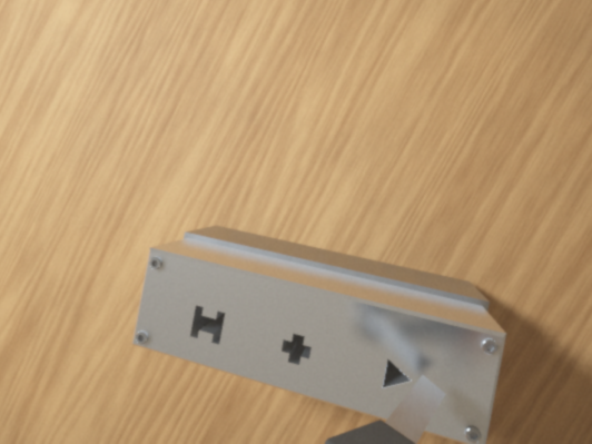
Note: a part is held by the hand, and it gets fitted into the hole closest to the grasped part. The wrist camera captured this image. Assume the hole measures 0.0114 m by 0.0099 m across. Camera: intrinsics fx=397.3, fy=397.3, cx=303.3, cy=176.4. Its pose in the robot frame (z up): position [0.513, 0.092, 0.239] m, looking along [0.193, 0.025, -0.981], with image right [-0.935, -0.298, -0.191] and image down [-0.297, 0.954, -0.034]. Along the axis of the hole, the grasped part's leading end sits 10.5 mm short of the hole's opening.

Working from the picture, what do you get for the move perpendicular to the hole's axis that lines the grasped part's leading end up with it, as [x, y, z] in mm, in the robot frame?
[11.5, 4.9, 0.0]
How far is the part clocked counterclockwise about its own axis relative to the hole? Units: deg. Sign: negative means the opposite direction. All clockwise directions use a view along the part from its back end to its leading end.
+10
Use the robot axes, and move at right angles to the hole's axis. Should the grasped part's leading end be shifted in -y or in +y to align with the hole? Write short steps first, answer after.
Move right ≈ -12.5 mm, along [-0.90, -0.44, 0.00]
Move away from the camera ≈ -0.6 mm, along [-0.44, 0.90, 0.00]
y: -12.5 × -0.44 + -0.6 × 0.9 = 5.0 mm
Final answer: +y
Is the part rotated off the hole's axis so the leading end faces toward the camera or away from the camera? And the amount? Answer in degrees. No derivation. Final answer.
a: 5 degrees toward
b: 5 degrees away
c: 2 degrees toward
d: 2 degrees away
b
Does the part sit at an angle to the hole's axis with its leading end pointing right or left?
Right
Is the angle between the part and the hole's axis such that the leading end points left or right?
Right
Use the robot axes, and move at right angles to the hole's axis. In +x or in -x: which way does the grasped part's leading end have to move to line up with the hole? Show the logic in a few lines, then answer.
Move right ≈ -12.5 mm, along [-0.90, -0.44, 0.00]
Move away from the camera ≈ -0.6 mm, along [-0.44, 0.90, 0.00]
x: -12.5 × -0.9 + -0.6 × -0.44 = 11.5 mm
Final answer: +x
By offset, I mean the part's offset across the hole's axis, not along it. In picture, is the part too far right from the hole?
Yes
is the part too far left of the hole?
no
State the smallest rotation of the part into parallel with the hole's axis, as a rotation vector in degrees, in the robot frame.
[5, -21, 0]
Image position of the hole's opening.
(393, 376)
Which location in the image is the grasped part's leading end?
(430, 389)
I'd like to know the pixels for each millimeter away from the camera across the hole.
2.7
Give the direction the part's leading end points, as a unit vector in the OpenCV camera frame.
[0.54, 0.06, 0.84]
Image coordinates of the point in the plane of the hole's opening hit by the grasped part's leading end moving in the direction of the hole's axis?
(427, 375)
